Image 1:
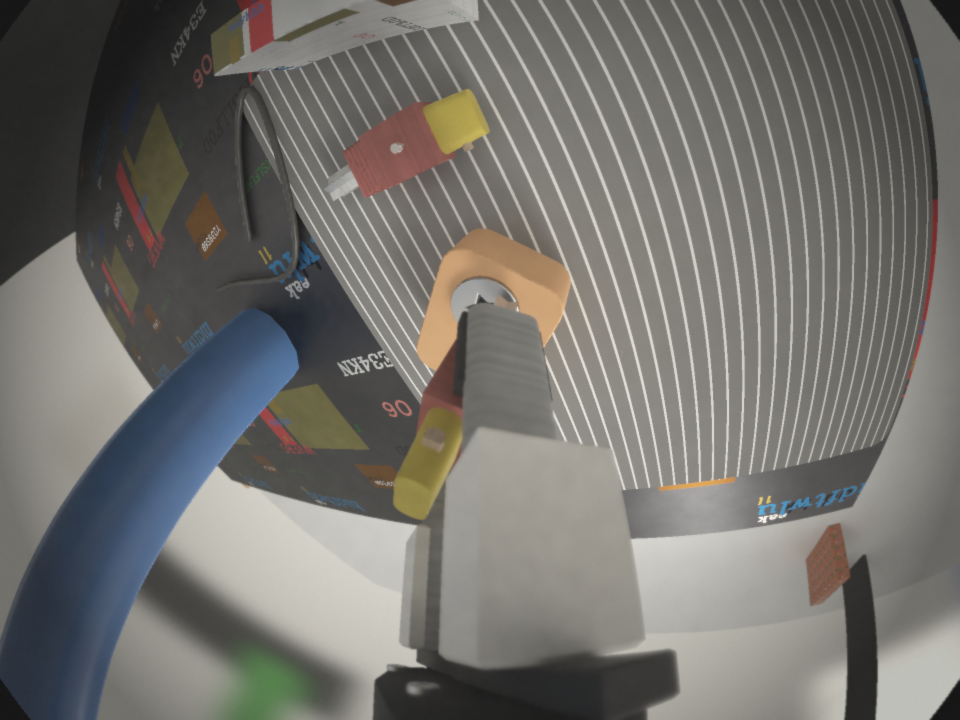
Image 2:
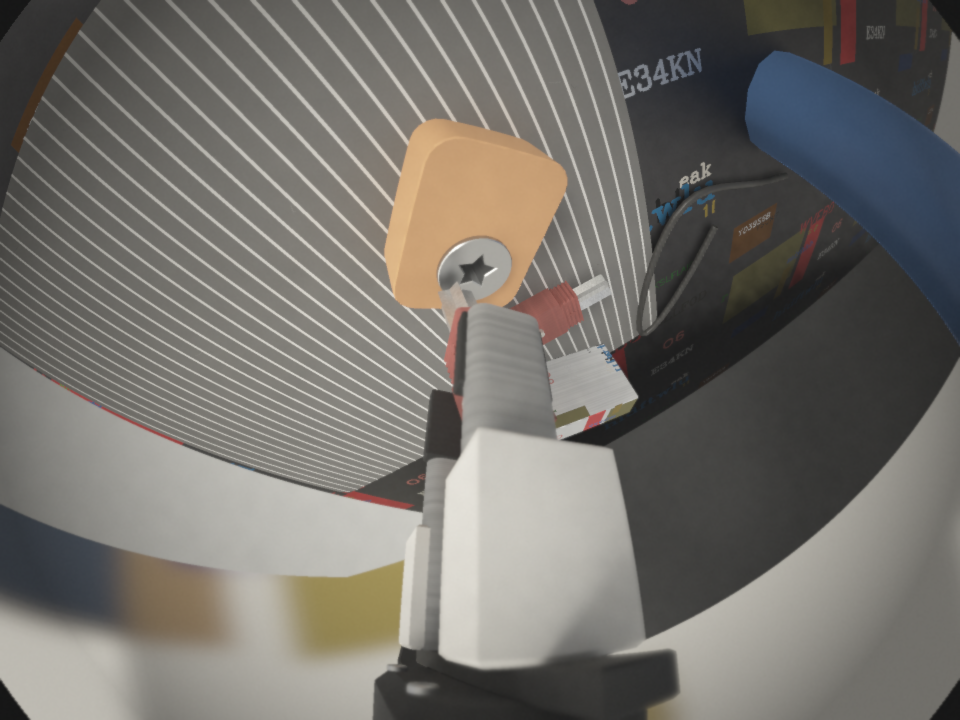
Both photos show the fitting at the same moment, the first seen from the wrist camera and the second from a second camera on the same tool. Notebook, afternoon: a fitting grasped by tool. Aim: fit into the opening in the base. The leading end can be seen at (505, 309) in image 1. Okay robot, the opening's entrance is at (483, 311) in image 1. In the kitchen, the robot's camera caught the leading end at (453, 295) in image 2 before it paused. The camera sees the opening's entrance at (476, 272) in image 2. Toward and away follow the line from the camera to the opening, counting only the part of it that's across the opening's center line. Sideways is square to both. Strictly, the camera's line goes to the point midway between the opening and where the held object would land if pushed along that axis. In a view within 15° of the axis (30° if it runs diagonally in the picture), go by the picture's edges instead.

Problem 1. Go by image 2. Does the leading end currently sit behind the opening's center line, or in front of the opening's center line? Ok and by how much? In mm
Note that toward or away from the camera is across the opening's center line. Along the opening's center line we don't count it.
1.9 mm behind
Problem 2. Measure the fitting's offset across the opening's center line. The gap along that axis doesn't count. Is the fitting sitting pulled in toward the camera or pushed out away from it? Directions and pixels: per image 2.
Pushed out away from the camera, 1.9 mm.
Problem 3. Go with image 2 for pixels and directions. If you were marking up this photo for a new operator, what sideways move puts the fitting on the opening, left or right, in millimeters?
Right, 11.6 mm
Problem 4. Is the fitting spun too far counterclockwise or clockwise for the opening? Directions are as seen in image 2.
Counterclockwise
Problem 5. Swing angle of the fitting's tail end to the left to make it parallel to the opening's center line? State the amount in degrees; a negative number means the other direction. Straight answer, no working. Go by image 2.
-1
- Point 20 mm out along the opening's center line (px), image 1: (467, 337)
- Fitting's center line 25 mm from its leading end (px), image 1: (487, 346)
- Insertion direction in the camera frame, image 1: [0.32, -0.60, 0.74]
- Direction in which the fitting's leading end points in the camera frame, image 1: [0.30, -0.61, 0.74]
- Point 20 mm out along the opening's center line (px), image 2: (493, 305)
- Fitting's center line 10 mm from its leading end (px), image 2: (460, 312)
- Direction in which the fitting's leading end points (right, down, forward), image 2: [-0.30, -0.75, 0.59]
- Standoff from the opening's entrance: 4.4 mm
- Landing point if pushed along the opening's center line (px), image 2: (450, 288)
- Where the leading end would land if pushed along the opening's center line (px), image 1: (508, 304)
